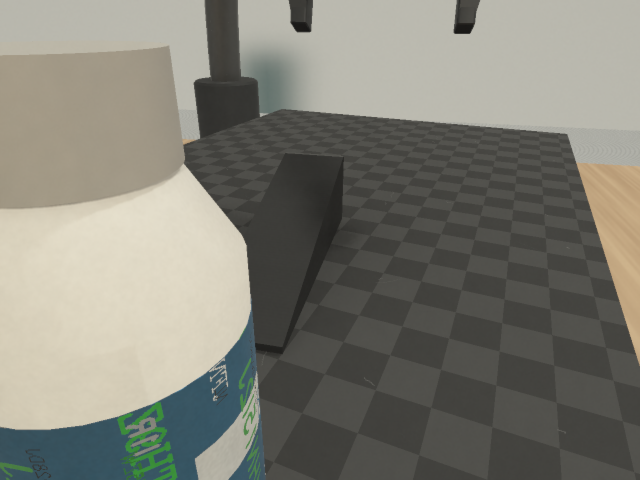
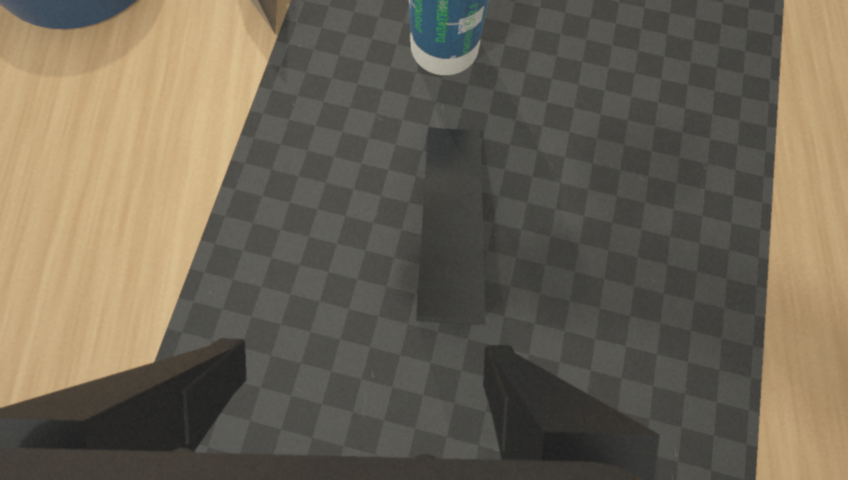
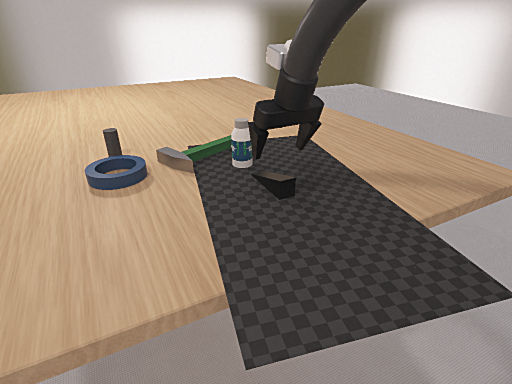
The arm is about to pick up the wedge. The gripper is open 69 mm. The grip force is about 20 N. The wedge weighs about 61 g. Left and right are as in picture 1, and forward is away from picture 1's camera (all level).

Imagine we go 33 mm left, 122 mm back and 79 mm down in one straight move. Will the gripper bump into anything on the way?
No.
